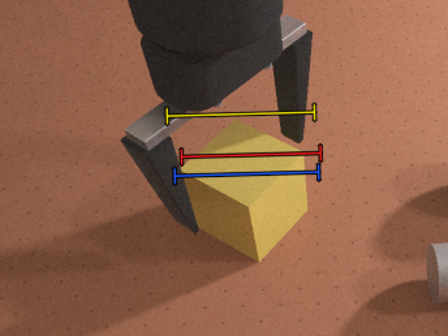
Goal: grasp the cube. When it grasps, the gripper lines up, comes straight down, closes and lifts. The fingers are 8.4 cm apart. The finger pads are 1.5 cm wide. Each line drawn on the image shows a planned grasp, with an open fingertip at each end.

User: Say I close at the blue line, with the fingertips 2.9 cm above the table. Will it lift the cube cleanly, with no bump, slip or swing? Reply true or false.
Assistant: true
